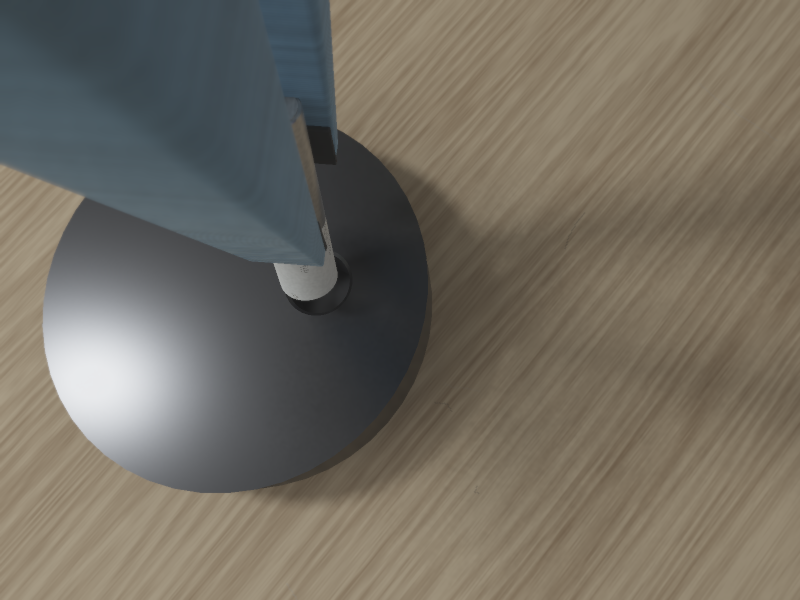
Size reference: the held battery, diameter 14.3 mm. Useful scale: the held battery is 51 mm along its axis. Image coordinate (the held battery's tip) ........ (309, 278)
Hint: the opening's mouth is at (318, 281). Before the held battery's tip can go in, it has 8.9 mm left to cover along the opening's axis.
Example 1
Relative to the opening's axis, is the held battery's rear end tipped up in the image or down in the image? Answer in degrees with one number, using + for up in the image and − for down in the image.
22

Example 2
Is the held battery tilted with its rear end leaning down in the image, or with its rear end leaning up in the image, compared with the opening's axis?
up

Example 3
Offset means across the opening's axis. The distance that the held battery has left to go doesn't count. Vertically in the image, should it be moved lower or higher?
Higher

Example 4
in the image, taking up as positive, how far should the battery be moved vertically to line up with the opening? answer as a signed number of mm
+1.7 mm

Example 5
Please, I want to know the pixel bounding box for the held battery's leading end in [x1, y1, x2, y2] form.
[280, 256, 337, 301]

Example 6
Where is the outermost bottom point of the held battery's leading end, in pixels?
(306, 301)

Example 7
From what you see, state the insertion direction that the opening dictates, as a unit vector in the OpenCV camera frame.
[0.11, 0.26, 0.96]

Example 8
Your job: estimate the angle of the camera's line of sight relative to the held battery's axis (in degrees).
40°

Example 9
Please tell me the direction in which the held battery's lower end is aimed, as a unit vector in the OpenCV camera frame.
[0.06, 0.60, 0.80]

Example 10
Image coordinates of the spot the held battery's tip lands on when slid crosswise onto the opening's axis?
(309, 271)

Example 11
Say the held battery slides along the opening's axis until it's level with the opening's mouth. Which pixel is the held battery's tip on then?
(317, 287)
